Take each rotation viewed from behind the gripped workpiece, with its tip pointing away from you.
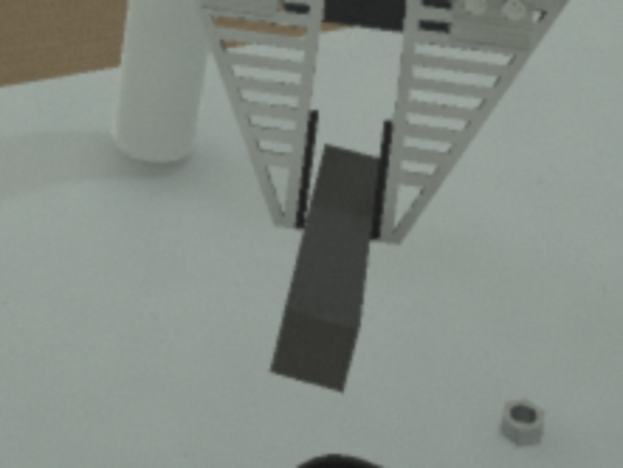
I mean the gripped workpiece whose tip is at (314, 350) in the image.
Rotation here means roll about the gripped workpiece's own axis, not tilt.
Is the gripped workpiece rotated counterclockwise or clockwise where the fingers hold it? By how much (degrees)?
counterclockwise, 6°

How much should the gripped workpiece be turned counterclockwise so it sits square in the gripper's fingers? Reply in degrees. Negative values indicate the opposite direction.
-6

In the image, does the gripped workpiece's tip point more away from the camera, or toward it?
toward
